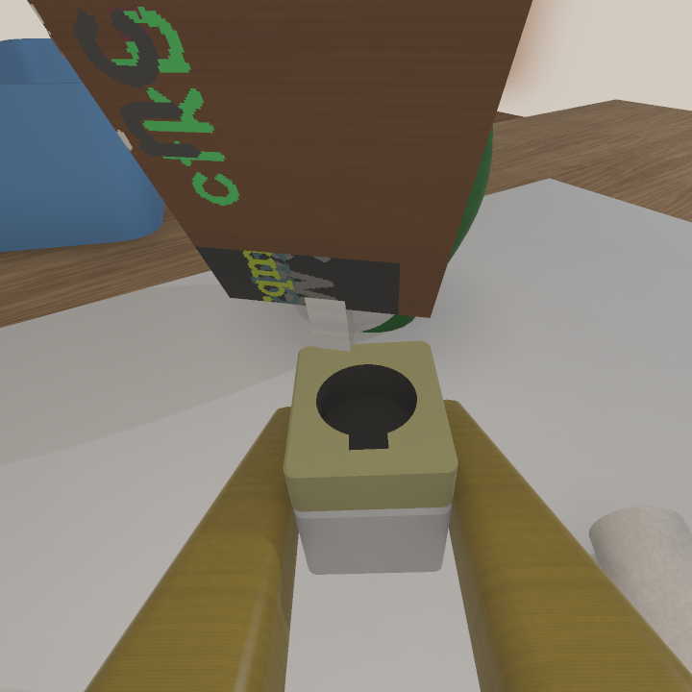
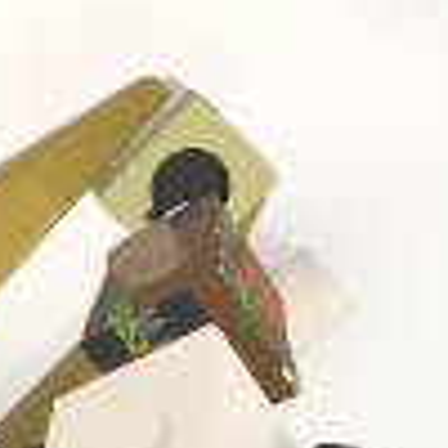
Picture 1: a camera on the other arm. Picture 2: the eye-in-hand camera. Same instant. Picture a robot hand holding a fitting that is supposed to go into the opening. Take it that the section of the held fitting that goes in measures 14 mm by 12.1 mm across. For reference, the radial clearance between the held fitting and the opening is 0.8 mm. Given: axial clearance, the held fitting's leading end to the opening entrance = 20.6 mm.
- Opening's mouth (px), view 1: [366, 397]
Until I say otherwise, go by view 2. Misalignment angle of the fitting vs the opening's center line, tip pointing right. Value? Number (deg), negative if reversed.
14
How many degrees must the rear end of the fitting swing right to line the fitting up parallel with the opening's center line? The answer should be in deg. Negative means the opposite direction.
14
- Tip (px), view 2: [195, 237]
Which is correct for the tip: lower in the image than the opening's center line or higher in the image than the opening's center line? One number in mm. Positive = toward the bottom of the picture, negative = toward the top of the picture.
2.4
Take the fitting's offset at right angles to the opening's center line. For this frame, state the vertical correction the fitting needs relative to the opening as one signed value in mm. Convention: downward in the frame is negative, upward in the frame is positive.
+2.4 mm
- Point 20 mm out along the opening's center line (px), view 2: [221, 218]
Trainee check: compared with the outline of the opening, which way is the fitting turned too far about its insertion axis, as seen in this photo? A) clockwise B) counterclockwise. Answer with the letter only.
A
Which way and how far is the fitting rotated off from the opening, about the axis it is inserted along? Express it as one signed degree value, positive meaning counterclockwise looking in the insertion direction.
-12°
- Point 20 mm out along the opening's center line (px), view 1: [359, 267]
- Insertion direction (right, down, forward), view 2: [-0.26, -0.29, 0.92]
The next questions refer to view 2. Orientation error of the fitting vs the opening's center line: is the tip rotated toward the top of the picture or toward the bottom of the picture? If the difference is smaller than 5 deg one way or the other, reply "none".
Up
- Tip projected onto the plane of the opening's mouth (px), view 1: [358, 423]
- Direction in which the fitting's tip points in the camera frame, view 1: [0.08, 0.53, 0.84]
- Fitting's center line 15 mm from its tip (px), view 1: [335, 146]
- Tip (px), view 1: [349, 285]
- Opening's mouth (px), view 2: [190, 188]
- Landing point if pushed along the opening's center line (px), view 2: [166, 204]
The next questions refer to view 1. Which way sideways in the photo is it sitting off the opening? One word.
left
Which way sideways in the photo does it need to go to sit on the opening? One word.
right
